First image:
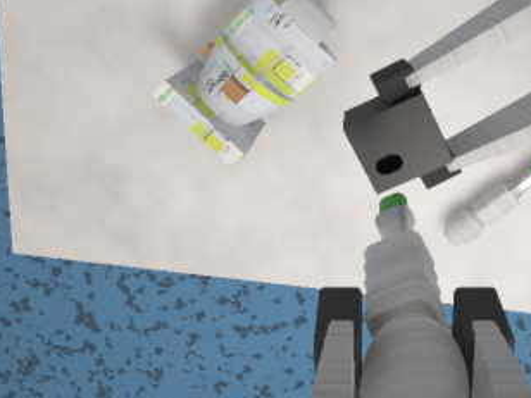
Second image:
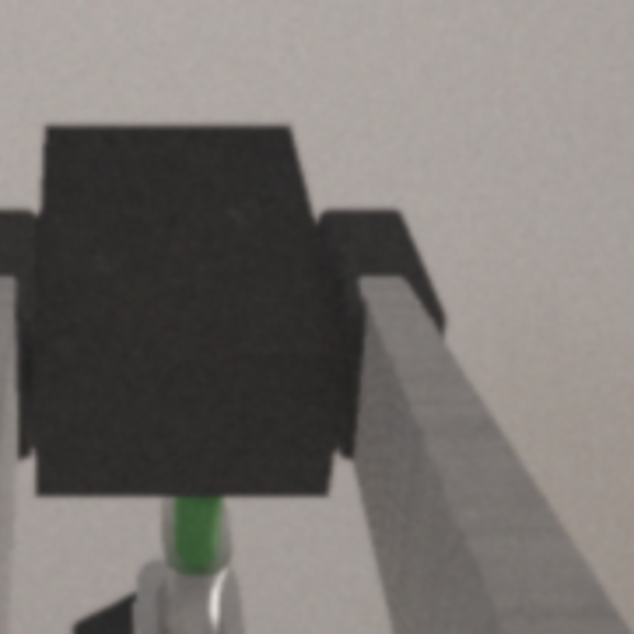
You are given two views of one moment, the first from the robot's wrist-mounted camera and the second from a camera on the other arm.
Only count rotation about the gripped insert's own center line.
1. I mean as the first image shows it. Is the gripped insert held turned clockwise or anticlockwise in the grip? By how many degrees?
anticlockwise, 26°
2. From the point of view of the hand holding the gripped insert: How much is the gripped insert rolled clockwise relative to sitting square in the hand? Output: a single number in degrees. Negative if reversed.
-26
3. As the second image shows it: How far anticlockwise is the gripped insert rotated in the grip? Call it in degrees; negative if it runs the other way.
-26
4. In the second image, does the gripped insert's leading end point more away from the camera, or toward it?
toward
